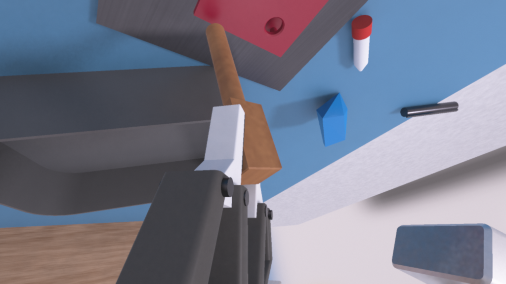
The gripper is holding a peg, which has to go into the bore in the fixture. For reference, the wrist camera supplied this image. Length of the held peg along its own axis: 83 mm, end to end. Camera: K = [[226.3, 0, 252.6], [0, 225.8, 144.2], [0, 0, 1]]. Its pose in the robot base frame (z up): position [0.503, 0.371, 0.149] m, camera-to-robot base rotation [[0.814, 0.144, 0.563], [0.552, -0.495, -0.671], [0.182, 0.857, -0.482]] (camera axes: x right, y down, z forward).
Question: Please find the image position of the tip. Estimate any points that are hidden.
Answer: (214, 30)
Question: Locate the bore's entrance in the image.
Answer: (274, 27)
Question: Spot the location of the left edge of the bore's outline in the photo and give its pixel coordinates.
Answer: (265, 30)
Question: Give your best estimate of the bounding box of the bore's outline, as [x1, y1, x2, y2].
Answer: [265, 18, 283, 35]
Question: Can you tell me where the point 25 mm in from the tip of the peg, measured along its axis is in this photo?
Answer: (223, 64)
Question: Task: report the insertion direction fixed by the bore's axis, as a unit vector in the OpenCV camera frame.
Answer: [-0.18, -0.86, 0.48]
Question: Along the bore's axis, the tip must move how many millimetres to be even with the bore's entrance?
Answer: 9 mm
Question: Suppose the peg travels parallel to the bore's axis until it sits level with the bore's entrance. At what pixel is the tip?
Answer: (213, 20)
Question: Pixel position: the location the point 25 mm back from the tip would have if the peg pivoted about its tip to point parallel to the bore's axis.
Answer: (220, 63)
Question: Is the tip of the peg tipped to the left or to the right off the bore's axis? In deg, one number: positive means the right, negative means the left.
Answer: -3
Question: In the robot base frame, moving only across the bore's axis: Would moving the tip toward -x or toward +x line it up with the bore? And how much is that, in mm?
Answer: +x, 33 mm
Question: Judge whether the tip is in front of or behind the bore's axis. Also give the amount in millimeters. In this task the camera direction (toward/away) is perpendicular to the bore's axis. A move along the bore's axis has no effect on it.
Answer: in front, 15 mm
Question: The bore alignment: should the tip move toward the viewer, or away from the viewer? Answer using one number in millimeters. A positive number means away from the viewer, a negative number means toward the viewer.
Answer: 15
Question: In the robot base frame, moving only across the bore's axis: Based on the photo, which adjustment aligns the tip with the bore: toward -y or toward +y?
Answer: +y
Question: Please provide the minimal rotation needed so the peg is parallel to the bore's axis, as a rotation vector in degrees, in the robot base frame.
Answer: [0, -5, 0]
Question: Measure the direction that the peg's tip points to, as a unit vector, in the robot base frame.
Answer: [-0.08, 0.00, -1.00]
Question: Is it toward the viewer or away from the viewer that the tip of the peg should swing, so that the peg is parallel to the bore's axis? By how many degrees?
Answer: away, 4°
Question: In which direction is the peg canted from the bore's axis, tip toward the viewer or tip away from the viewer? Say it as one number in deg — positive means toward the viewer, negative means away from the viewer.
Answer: 4
